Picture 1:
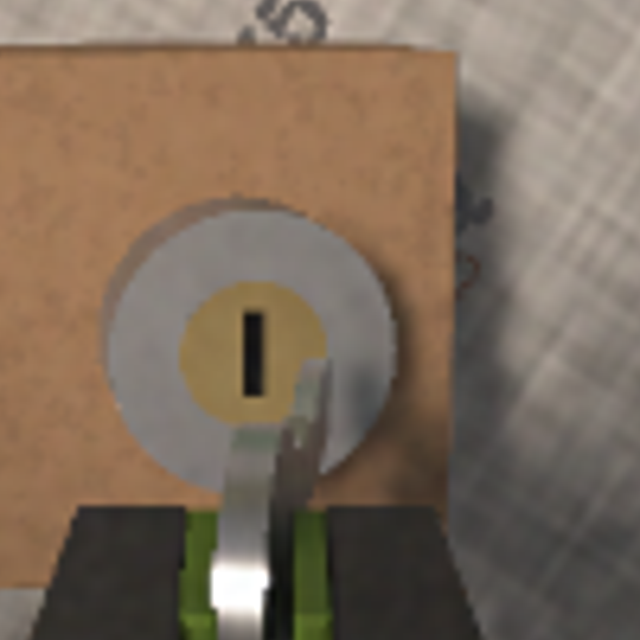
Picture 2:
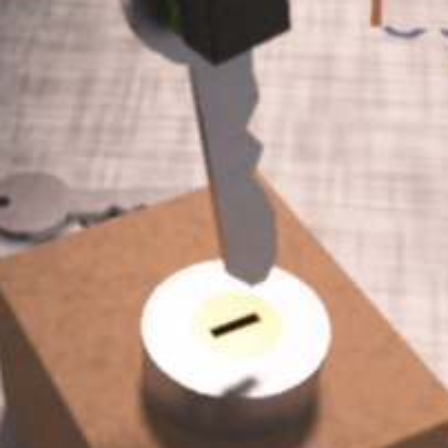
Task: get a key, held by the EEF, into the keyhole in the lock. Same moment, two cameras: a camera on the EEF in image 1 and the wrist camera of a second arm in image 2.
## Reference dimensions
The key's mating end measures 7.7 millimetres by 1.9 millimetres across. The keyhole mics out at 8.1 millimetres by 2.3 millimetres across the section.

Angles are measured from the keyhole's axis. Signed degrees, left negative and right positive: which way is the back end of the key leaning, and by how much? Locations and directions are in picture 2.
-14°

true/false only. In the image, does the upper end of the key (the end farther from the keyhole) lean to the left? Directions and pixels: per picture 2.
true

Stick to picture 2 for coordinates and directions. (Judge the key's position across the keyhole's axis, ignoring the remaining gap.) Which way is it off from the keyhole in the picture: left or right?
Right

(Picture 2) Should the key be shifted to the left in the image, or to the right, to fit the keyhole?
It should be shifted to the left.

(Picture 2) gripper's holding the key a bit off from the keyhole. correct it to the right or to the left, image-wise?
to the left

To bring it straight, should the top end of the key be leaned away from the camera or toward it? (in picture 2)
Lean it 11 degrees toward the camera.

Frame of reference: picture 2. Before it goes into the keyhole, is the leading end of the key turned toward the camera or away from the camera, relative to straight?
toward

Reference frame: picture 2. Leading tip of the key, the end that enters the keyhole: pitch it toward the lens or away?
Away

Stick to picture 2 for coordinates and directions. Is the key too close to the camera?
Yes.
